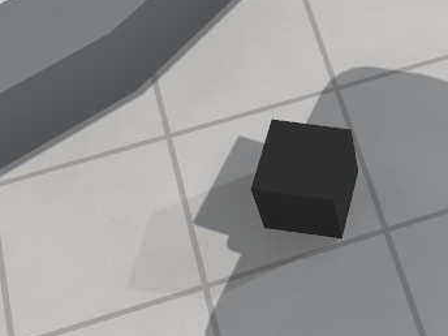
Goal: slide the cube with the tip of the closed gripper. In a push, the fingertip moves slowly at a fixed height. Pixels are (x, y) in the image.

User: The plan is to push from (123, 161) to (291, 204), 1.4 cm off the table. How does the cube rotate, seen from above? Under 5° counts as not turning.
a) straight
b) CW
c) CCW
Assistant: c
